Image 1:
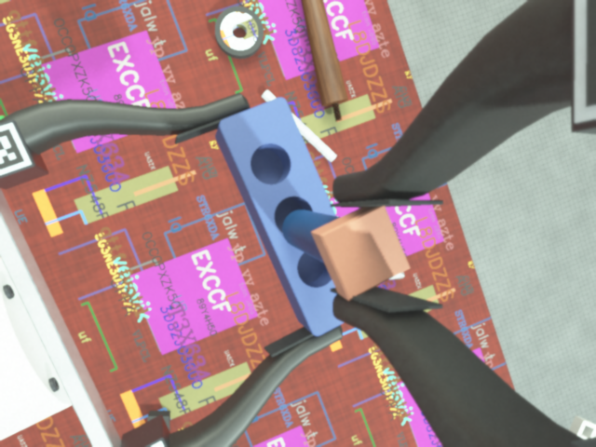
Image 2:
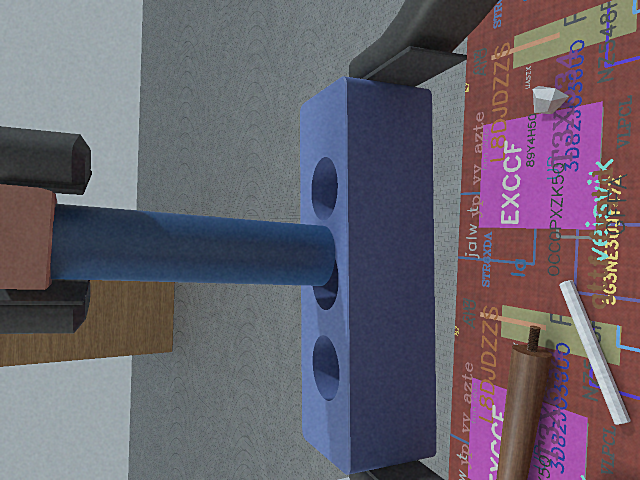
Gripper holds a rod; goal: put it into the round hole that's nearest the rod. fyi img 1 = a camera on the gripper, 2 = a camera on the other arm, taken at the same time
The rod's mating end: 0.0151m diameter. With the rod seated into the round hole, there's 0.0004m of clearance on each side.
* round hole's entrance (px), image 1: [294, 216]
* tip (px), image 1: [301, 228]
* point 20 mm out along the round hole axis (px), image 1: [307, 216]
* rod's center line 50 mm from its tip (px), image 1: [342, 243]
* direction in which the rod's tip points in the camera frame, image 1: [-0.23, -0.07, 0.97]
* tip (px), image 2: [321, 255]
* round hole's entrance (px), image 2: [324, 277]
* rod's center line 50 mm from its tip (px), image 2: [105, 243]
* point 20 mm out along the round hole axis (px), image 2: [246, 280]
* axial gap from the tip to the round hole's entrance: 0.7 mm
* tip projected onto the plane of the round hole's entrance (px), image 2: [323, 255]
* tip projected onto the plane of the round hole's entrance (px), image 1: [300, 228]
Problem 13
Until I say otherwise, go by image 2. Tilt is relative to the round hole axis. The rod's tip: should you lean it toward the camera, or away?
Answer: toward
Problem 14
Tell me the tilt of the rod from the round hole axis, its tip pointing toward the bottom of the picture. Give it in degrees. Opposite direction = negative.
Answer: 3
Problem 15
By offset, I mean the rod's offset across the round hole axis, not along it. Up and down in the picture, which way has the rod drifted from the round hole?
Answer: Up
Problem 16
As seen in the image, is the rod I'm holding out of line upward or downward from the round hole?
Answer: upward
